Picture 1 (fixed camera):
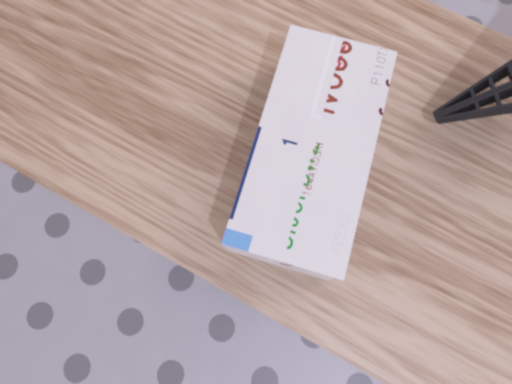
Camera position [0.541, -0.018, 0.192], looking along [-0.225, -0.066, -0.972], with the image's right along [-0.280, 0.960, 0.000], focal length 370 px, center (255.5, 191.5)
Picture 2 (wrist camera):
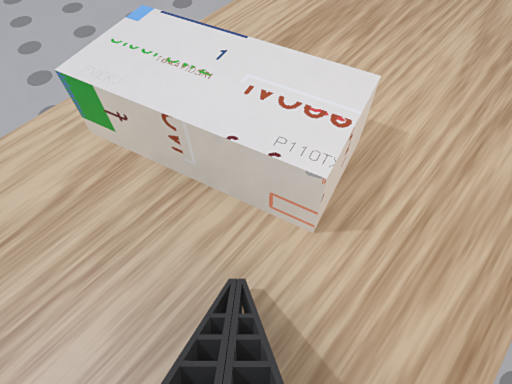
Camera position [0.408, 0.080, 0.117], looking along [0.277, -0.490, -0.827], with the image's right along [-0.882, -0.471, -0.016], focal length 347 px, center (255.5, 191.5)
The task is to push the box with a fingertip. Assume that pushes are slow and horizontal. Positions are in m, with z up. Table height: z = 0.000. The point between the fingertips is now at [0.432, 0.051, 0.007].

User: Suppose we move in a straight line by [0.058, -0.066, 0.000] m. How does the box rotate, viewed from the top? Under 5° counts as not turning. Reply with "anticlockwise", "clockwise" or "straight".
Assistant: clockwise
